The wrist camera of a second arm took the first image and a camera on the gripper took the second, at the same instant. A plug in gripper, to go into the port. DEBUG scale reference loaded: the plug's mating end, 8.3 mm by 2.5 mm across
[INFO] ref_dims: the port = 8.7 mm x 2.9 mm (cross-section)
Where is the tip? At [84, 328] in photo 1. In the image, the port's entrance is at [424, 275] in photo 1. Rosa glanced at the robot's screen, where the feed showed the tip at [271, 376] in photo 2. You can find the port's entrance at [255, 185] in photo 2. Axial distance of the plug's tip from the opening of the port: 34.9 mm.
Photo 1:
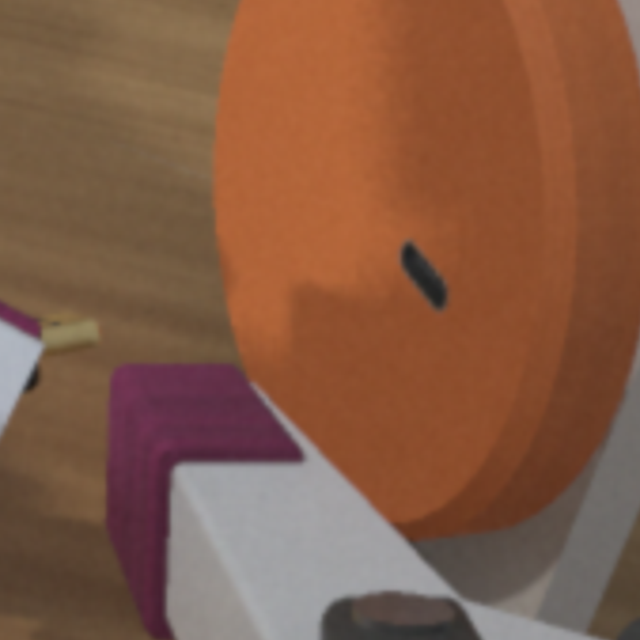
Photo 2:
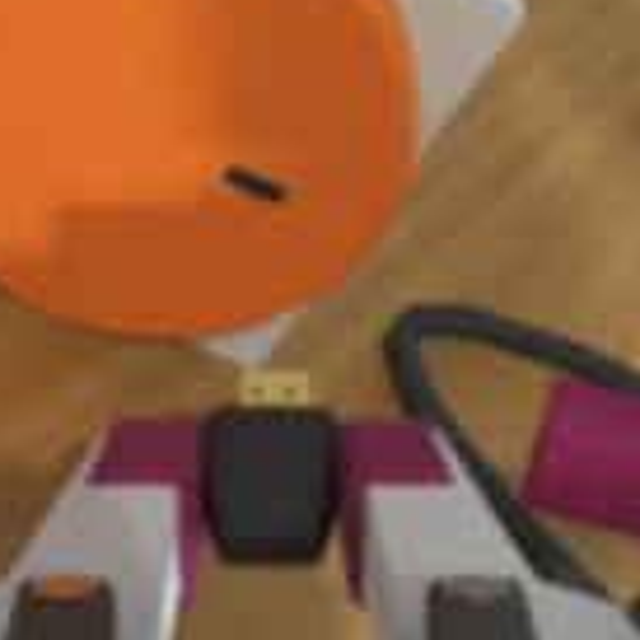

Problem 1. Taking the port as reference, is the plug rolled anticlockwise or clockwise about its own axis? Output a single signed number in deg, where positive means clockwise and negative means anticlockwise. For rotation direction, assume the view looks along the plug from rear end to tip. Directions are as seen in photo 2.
-30

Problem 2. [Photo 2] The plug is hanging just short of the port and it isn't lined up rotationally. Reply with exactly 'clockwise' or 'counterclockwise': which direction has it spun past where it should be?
counterclockwise

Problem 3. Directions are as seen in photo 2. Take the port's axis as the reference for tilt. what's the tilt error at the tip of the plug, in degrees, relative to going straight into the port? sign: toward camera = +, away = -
+6°

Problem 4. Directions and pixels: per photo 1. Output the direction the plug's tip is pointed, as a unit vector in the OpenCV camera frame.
[0.95, -0.20, 0.23]

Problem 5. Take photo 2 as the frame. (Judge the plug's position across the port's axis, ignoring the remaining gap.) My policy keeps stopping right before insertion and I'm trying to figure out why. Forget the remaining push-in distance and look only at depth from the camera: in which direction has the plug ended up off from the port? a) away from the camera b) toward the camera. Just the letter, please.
a

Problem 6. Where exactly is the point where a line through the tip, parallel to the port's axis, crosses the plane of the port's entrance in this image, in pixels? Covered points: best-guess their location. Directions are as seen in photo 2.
[271, 197]

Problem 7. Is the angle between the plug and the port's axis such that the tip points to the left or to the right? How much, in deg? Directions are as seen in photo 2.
0 degrees

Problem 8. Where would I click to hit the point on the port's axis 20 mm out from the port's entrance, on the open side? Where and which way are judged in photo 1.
[228, 292]

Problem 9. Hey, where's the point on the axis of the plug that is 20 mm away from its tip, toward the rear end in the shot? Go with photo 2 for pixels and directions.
[270, 519]

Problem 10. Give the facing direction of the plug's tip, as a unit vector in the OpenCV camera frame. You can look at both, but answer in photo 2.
[0.00, -0.78, 0.63]

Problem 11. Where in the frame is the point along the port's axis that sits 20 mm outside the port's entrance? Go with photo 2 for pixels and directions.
[254, 280]

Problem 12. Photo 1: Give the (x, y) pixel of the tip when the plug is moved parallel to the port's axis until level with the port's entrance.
[435, 297]
